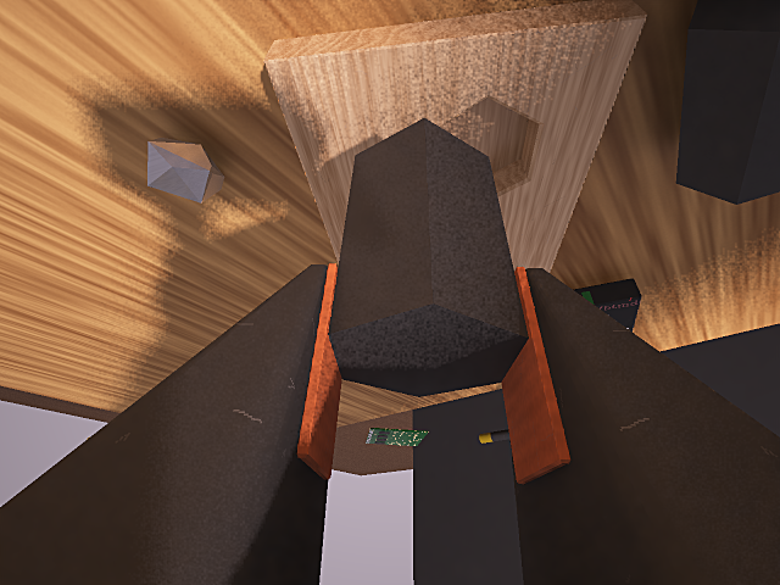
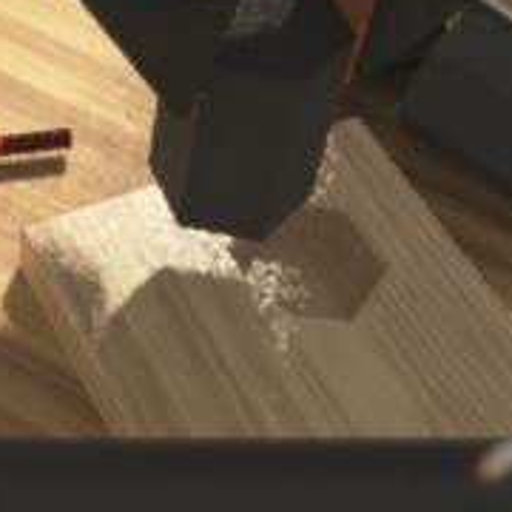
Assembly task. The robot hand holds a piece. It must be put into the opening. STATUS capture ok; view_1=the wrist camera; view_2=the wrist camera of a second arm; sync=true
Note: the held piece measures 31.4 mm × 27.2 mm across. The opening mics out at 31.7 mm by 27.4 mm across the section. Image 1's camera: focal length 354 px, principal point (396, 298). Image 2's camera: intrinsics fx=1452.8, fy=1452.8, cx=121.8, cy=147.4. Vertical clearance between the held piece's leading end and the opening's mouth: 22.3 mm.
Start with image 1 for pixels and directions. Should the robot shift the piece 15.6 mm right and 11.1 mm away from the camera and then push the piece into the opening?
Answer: Not yet. Twist the piece 6° counterclockwise, as seen from its rear end. Then make that move, and guide it straight in.
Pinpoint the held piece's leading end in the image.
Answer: (419, 188)
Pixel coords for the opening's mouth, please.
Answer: (481, 158)
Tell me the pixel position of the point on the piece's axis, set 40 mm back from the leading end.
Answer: (424, 351)
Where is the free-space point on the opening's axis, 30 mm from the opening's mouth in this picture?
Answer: (497, 237)
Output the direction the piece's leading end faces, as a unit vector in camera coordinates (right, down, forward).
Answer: [0.02, -0.82, 0.58]
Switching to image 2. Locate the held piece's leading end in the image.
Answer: (229, 178)
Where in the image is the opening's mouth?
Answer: (309, 257)
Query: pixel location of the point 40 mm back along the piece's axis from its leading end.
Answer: (262, 26)
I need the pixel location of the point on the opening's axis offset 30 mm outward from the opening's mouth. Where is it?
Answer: (338, 160)
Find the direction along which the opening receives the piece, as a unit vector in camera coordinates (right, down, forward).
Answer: [-0.08, 0.65, 0.75]
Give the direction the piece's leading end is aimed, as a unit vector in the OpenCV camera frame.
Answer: [-0.08, 0.65, 0.75]
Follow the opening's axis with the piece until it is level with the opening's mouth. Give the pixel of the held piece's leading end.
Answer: (214, 249)
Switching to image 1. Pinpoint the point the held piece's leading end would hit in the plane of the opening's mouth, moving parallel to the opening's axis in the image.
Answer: (418, 132)
